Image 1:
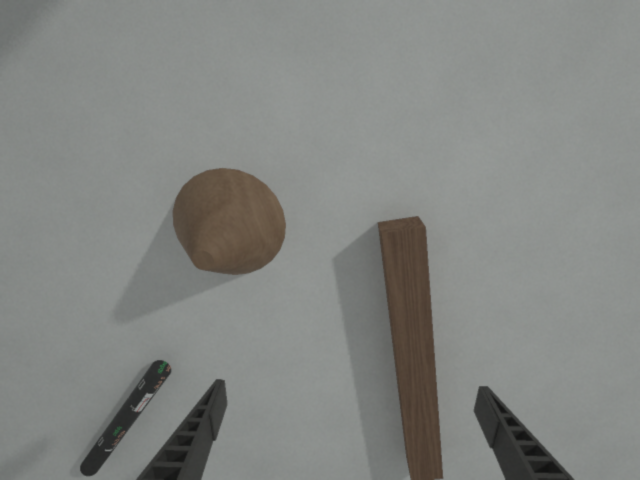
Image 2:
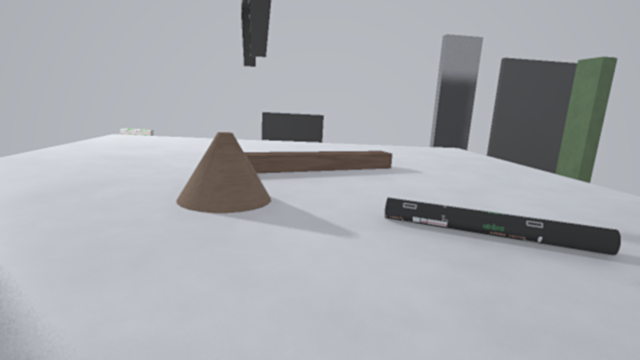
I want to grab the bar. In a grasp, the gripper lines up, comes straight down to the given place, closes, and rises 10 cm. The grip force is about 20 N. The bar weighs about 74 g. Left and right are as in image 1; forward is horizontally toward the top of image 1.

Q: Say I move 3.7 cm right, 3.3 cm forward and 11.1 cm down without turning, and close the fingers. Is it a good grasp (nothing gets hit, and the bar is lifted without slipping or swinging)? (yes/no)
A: yes
